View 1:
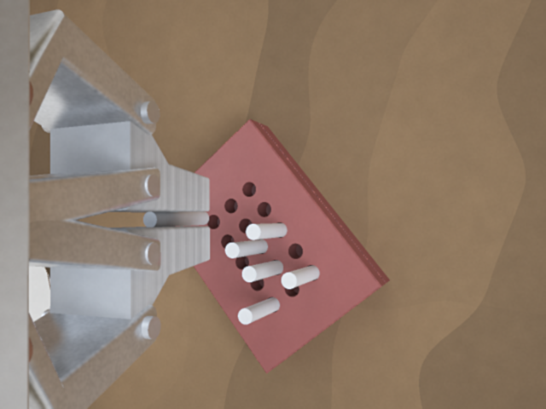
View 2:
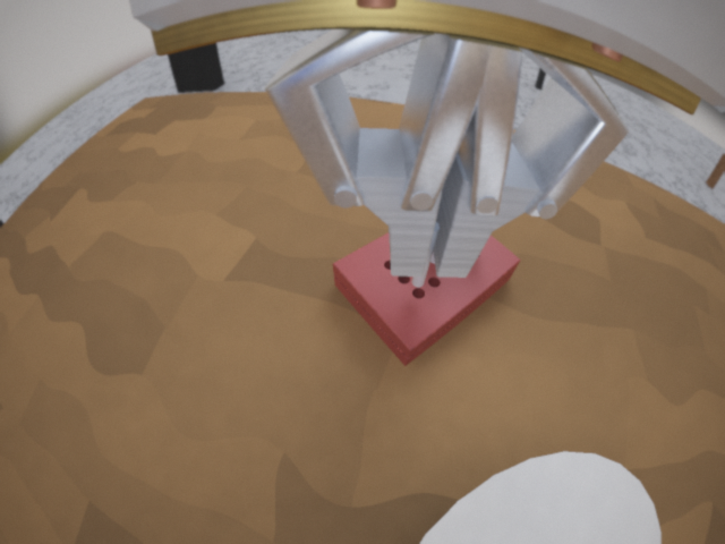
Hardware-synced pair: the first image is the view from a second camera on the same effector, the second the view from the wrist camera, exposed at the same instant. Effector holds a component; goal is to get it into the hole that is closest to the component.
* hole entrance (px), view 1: [213, 221]
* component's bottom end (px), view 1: [203, 218]
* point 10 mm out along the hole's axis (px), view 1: [196, 222]
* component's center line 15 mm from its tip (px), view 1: [175, 218]
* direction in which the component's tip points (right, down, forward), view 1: [0.38, 0.01, 0.93]
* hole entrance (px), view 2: [418, 293]
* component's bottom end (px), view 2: [417, 282]
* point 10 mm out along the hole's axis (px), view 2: [423, 276]
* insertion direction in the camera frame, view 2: [-0.01, 0.60, 0.80]
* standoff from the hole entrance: 0.0065 m
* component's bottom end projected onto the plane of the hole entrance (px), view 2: [415, 293]
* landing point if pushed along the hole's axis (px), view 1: [213, 218]
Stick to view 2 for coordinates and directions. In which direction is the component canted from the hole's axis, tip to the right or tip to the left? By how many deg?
Unclear from this view: probably between 7° left and 27° right. I'd look again from closer, or from another side.
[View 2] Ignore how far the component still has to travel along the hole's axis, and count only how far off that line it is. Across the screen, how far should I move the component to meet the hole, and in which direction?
1.2 mm to the right
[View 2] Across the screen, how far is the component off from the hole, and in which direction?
1.2 mm to the left
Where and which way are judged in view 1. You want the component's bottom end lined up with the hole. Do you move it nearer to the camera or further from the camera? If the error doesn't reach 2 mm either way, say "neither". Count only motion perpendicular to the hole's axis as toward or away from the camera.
neither
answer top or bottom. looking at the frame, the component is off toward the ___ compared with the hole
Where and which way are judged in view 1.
top
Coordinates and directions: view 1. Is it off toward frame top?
Yes
